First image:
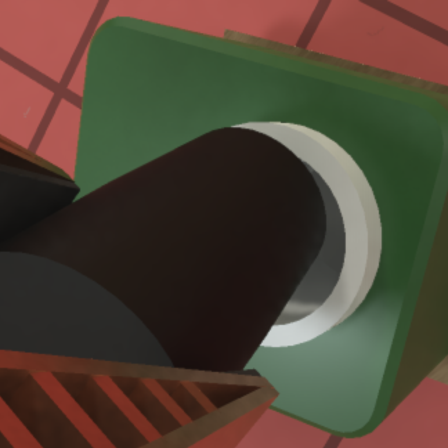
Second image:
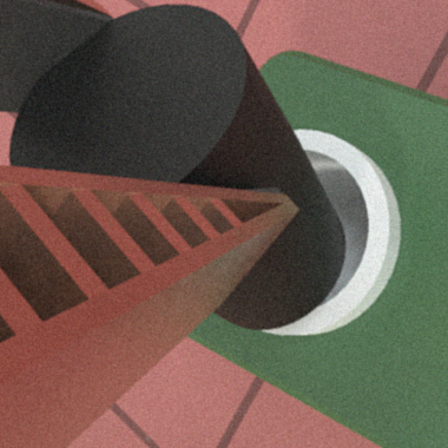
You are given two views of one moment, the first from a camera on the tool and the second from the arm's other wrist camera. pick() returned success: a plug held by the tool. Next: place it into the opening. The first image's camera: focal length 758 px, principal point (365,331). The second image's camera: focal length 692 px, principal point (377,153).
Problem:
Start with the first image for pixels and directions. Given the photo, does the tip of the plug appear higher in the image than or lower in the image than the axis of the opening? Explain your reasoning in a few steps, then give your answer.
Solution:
Leading end at (249,208), opening at (262,238)
Gap along the axis ≈ 4.3 mm
Pushed straight in, it lands at (262,205)
Its miss has a component of 31.7 px up in the image
Scale that way ≈ 6.32 px/mm
Offset = 31.7 / 6.32 = 5.0 mm
=> higher
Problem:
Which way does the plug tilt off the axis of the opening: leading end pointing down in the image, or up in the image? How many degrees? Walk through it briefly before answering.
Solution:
Leading end at (249,208)
30 mm back along its center line: (141,307)
If it were straight, that would be at (125,229)
The difference has a component of 79.5 px down in the image
At about 8.34 px/mm, that's 79.5 / 8.34 = 9.5 mm
Its rear end leans asin(9.5 / 30) = 18° that way, so its leading end points up in the image
=> up, 18°
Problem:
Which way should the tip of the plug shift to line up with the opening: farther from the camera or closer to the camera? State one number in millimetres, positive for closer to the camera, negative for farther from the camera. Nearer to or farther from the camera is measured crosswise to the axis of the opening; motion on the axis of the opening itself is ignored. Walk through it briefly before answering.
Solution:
The first image: leading end at (249,208), opening at (262,238)
The second image: leading end at (274,256), opening at (291,229)
Let g be the gap along the axis, d the offset away from the first image's camera, and s the offset downward in the first image
s ≈ -5.0 mm
In the first image it looks 0.8 mm out along the axis: 0.49 g + 0.87 d + 0.04 s = 0.8
In the second image it looks 1.6 mm out along the axis: 0.45 g - 0.84 d + 0.29 s = 1.6
Solving: g = 4.4 mm, d = -1.3 mm
=> -1.3
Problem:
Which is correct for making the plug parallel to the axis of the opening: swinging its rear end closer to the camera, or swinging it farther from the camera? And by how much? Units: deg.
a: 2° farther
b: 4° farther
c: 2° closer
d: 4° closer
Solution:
d
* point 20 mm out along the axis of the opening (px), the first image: (193,256)
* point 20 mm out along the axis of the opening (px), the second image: (232,213)
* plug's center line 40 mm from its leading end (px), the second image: (148,125)
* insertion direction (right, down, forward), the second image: [0.33, 0.22, 0.92]
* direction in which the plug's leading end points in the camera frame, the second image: [0.26, 0.52, 0.81]
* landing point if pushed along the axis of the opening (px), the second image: (285,258)
